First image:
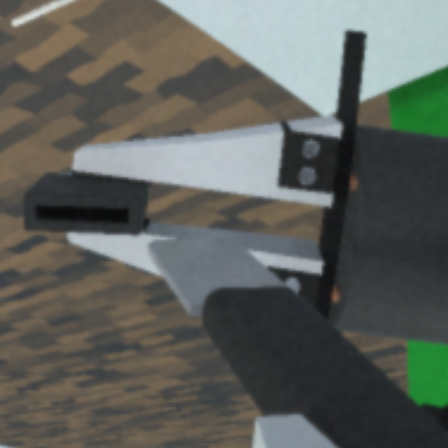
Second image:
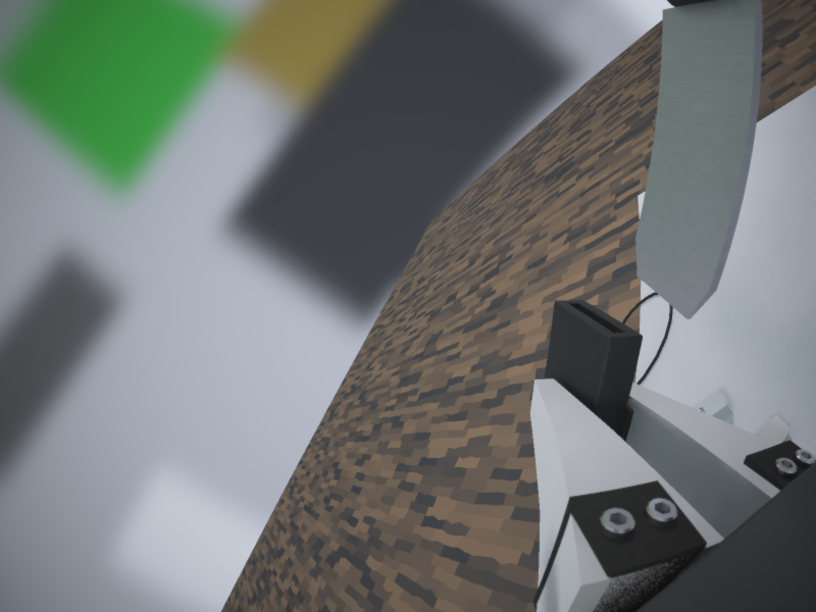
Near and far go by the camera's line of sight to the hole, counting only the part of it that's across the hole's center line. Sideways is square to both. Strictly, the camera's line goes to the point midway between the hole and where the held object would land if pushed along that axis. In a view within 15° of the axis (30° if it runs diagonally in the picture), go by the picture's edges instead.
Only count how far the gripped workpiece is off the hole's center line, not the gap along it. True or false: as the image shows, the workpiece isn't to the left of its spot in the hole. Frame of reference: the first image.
True
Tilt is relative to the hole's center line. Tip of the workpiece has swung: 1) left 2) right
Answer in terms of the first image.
1
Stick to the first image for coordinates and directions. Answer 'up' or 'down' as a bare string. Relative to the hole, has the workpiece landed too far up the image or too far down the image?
down
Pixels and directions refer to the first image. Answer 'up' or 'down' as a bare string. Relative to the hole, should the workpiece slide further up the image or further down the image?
up
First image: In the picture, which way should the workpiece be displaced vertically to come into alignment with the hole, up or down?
Up
